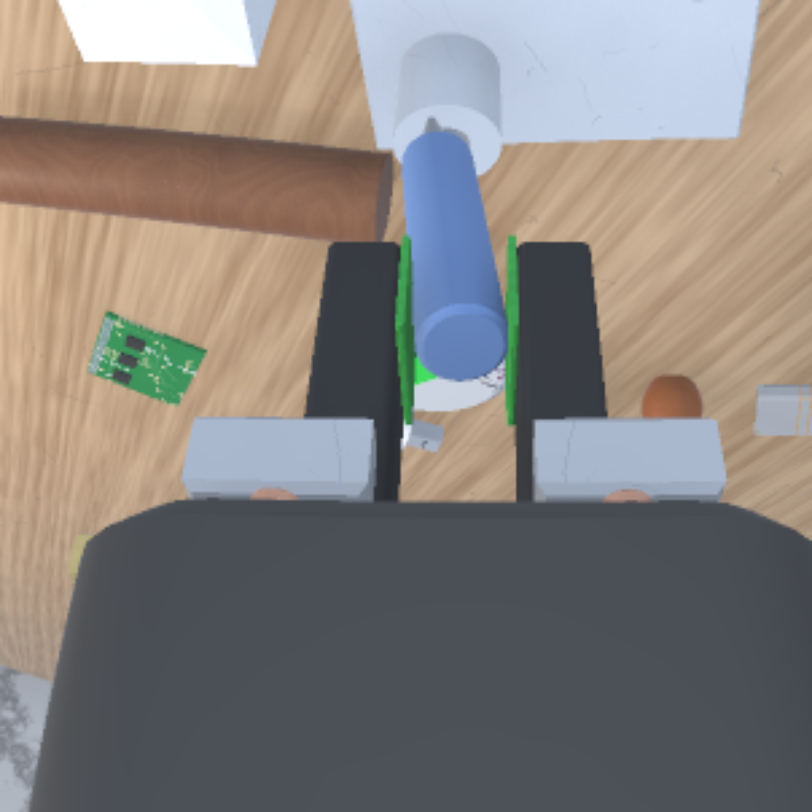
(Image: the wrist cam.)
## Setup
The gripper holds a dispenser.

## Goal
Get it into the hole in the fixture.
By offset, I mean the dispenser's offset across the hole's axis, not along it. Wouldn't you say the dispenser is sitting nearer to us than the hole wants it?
Yes
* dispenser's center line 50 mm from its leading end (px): [449, 251]
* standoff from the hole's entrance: 2.3 mm
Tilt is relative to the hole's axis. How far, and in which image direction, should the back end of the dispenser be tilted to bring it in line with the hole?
5° to the left
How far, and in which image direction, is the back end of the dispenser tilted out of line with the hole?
5° to the right
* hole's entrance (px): [447, 145]
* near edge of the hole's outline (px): [447, 127]
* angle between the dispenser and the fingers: 14°
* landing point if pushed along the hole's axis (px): [431, 113]
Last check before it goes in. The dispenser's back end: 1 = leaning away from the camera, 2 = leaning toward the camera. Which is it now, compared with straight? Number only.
2
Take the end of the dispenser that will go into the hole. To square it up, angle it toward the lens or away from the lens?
Toward the lens
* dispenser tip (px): [431, 120]
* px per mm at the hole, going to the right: 5.0
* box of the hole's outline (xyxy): [423, 127, 470, 161]
